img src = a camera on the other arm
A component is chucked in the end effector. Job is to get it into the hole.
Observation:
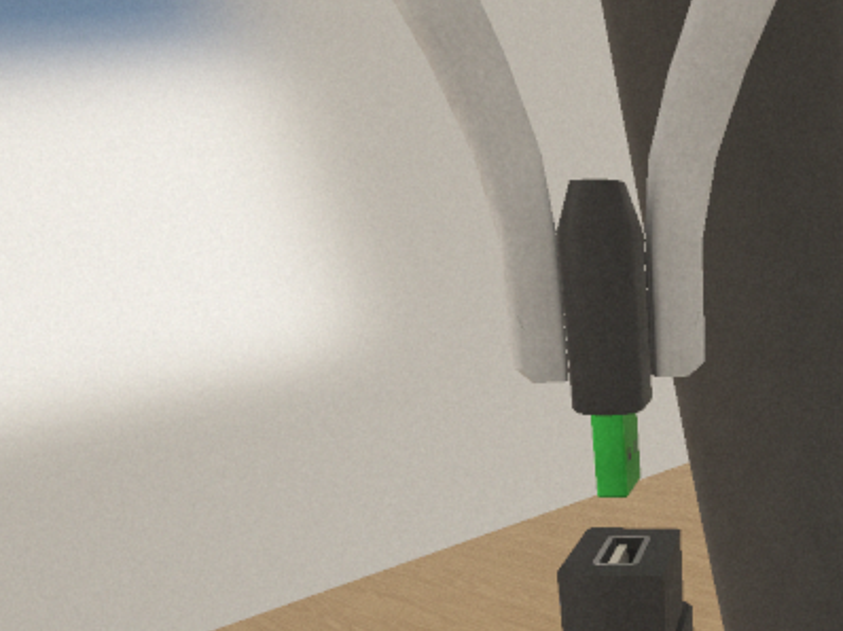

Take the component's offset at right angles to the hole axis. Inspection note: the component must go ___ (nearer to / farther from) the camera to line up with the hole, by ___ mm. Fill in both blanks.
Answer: Nearer to, 2 mm
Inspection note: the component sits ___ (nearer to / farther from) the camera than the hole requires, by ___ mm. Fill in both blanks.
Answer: Farther from, 2 mm
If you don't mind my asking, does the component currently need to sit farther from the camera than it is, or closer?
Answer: closer
